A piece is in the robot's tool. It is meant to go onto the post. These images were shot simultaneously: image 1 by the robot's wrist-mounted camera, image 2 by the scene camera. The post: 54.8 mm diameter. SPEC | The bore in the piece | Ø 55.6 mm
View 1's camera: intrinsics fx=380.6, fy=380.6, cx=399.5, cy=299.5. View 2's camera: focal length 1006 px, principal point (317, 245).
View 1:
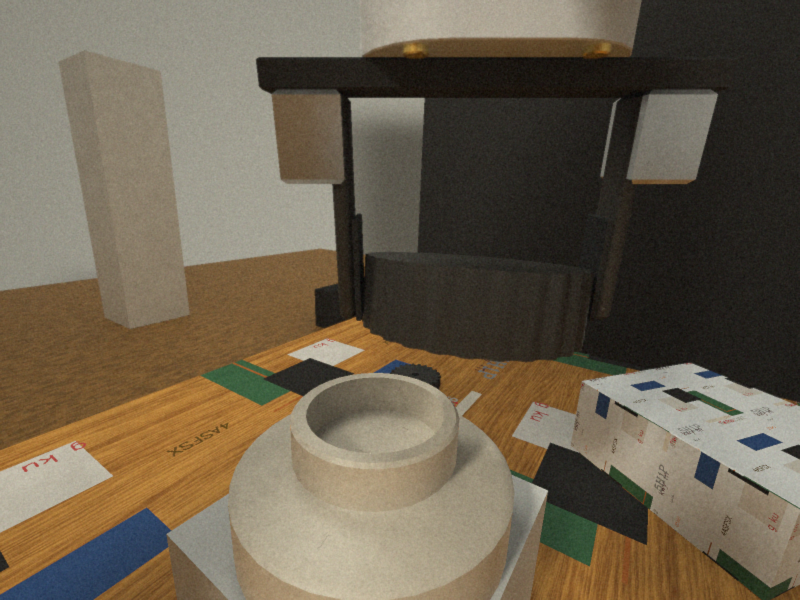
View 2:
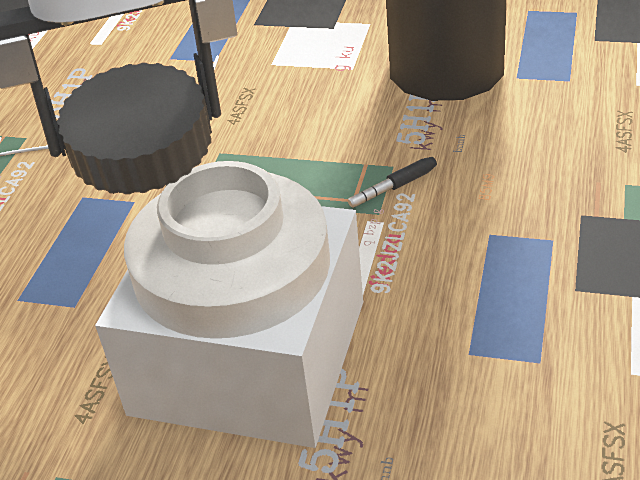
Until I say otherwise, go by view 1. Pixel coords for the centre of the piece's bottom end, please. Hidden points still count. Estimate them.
(467, 326)

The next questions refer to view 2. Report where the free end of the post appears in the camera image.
(217, 197)

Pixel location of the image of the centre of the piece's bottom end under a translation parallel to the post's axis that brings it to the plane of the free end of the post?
(156, 203)

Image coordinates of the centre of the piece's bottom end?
(140, 143)

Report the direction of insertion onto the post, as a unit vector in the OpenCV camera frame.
[0.09, 0.74, 0.67]

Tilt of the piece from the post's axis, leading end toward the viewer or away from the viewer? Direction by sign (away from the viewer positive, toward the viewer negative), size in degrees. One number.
6

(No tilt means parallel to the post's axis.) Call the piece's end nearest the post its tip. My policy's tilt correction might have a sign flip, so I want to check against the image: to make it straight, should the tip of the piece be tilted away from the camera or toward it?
The tip should be tilted toward the camera.

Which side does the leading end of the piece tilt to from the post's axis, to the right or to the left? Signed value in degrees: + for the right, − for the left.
1

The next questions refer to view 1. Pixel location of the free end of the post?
(376, 408)

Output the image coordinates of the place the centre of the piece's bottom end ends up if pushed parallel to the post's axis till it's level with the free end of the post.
(459, 426)

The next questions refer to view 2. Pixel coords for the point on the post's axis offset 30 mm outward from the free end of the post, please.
(206, 142)

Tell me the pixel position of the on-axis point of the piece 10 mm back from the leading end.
(135, 125)
